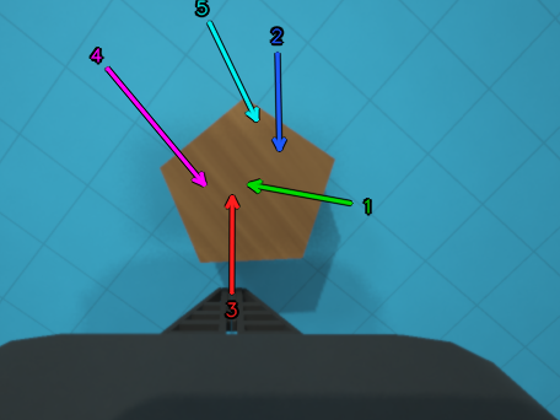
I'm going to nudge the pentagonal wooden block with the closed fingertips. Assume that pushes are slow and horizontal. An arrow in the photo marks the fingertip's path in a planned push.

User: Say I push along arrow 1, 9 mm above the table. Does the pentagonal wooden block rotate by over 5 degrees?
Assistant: No.
